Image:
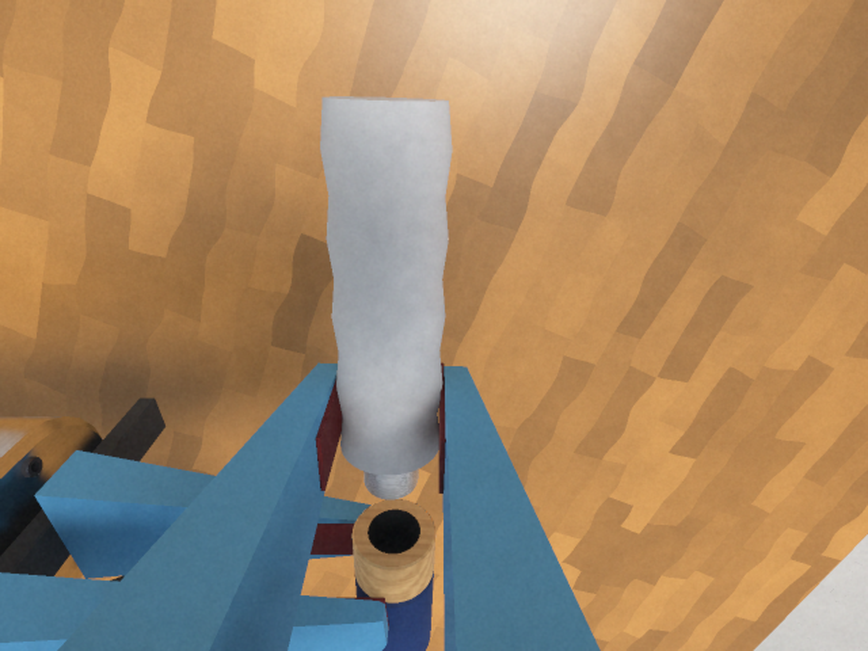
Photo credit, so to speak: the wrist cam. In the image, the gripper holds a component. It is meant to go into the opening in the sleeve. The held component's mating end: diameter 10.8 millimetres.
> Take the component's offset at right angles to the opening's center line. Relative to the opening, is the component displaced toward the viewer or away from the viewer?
Away from the viewer

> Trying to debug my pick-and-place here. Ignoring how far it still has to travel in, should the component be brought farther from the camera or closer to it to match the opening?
Closer

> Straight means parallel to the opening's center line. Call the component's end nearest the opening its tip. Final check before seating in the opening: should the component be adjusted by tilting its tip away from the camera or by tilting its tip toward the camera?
It should be adjusted by tilting its tip 3.5° away from the camera.

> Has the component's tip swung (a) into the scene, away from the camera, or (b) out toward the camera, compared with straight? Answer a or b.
b
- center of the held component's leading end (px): [391, 480]
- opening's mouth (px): [394, 530]
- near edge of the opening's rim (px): [394, 554]
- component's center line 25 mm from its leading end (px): [389, 374]
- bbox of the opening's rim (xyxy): [367, 509, 420, 553]
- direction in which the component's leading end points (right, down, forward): [-0.03, 0.90, 0.43]

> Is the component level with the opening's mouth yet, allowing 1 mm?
no
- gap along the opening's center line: 13 mm
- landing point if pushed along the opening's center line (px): [391, 525]
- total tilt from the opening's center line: 3.5 degrees
